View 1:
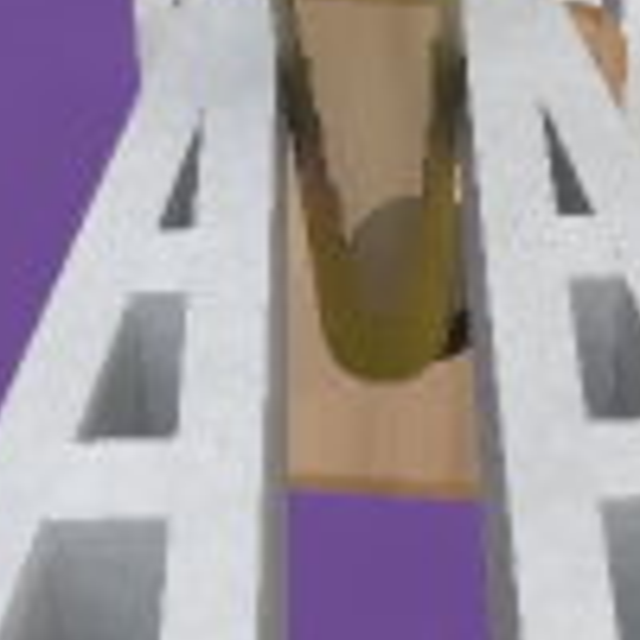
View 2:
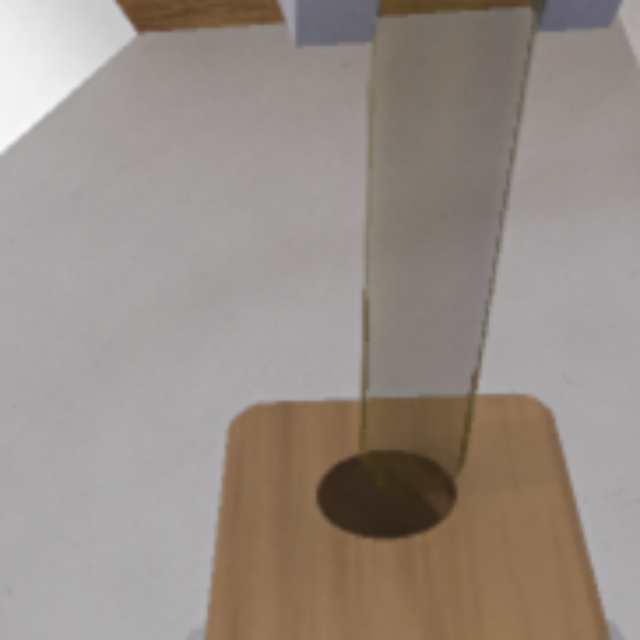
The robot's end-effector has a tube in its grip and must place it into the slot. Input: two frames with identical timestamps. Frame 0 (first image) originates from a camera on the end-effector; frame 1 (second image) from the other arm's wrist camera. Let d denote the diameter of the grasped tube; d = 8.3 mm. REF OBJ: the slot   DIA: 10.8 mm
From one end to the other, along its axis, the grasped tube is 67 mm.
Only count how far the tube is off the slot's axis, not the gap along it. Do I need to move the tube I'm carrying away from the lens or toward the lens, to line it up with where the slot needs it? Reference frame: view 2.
I need to move it toward the lens.
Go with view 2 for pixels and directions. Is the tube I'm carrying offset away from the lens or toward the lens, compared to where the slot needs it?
It's offset away from the lens.
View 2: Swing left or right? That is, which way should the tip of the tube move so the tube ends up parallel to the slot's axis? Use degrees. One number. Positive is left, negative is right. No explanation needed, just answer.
-3
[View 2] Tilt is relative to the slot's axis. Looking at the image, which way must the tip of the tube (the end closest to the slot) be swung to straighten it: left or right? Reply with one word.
right
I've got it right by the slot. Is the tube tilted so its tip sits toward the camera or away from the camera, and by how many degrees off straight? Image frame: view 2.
Tip away from the camera, 18°
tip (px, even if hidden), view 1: (385, 323)
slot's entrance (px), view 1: (421, 278)
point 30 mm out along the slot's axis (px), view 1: (433, 308)
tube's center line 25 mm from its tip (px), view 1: (378, 204)
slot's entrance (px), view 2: (386, 492)
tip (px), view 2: (412, 454)
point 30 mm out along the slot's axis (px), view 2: (376, 103)
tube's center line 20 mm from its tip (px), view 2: (429, 275)
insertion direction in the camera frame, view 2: [0.01, 0.76, 0.65]
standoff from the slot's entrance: 1.3 mm
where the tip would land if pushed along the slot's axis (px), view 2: (412, 468)
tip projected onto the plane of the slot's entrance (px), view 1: (385, 321)
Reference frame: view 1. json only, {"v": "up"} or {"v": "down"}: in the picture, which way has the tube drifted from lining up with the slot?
{"v": "down"}
